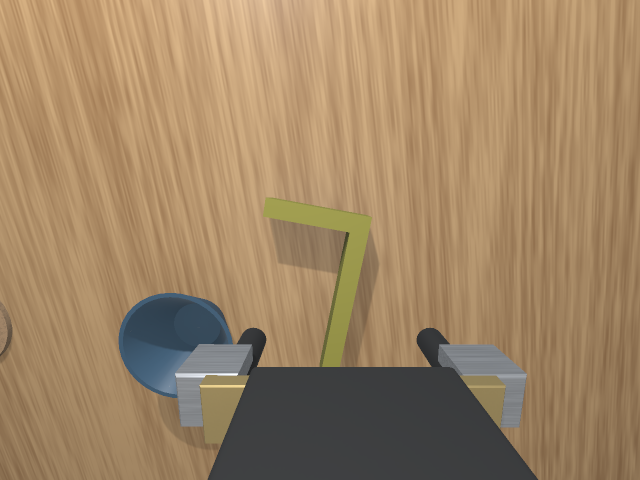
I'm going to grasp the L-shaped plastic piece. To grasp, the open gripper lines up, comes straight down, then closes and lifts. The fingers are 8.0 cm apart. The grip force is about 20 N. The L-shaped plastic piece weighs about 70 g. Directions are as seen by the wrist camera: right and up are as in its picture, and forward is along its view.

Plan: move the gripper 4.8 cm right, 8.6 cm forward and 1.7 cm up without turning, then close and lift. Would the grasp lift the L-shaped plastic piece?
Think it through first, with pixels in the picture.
Open fingertips: (342, 281) and (435, 281)
Their height above the table: 1.0 cm
Way in: a finger hits the L-shaped plastic piece at (337, 292).
Answer: No.

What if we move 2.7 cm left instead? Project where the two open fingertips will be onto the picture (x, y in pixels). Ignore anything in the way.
(217, 337) and (365, 337)

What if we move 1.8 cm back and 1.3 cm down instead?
(259, 380) and (429, 381)
